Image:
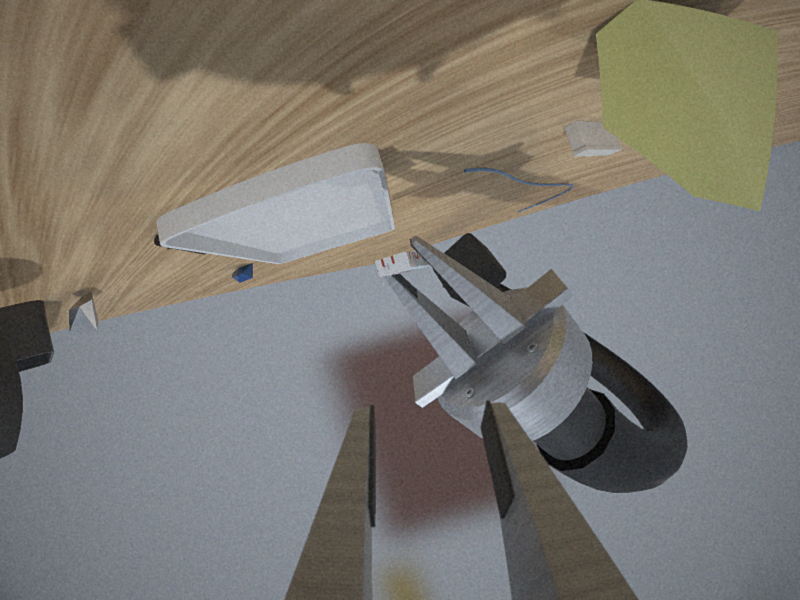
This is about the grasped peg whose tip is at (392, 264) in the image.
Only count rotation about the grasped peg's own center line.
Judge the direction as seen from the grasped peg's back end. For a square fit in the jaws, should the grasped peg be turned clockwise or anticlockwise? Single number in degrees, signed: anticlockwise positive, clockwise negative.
-24
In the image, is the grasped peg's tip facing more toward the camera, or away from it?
Toward
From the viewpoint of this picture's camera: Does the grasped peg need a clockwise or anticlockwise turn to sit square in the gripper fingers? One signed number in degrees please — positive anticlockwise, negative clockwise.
24
